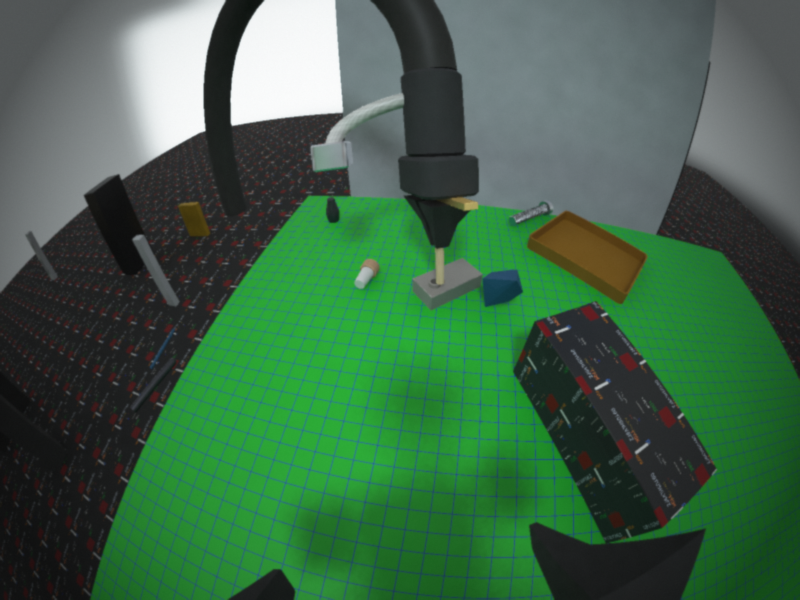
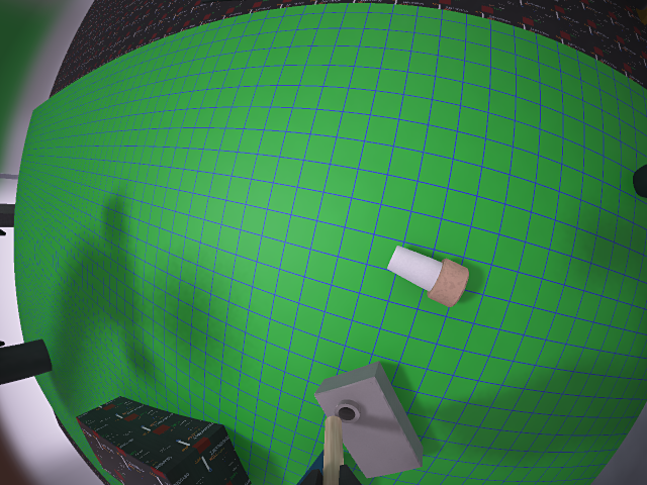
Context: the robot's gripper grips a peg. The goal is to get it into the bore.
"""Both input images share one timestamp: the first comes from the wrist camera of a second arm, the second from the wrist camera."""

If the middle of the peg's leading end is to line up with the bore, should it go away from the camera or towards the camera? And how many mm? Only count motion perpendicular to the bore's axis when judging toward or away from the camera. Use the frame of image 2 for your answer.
6 mm towards
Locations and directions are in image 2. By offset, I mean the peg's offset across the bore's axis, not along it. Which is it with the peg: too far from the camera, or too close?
Too far from the camera, 6 mm.
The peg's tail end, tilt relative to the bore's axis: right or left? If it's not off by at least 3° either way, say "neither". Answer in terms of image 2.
right
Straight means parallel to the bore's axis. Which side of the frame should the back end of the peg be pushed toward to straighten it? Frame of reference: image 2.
Left
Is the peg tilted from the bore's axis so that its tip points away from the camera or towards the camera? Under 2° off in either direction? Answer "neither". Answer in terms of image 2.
away
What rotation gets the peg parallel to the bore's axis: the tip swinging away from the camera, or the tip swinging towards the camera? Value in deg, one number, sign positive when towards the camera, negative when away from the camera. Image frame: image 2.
7
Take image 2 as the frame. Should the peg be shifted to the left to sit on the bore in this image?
No
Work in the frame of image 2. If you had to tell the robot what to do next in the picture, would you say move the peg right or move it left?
I'd say move it right.
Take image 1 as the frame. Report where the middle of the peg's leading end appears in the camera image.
(440, 282)
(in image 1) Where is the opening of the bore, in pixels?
(434, 281)
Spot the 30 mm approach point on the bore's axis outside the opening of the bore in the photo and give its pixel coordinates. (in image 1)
(436, 259)
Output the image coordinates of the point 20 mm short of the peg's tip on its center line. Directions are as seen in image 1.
(439, 265)
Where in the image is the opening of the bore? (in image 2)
(346, 413)
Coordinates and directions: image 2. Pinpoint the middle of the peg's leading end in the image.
(333, 422)
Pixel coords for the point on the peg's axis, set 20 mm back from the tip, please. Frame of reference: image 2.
(333, 445)
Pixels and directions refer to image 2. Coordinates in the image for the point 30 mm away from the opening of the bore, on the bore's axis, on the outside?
(330, 450)
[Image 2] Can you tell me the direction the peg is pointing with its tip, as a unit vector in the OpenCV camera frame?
[0.01, 0.00, 1.00]
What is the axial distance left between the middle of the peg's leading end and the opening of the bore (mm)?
3
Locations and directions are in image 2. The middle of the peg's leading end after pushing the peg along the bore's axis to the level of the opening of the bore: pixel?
(335, 418)
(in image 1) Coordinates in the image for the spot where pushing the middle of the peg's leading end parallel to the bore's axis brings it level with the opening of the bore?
(439, 285)
